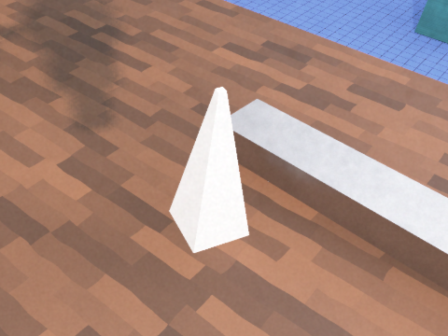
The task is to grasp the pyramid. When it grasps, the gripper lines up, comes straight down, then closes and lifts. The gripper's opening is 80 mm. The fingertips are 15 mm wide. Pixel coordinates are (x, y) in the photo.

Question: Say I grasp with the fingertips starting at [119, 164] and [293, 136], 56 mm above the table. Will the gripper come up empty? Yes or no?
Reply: No
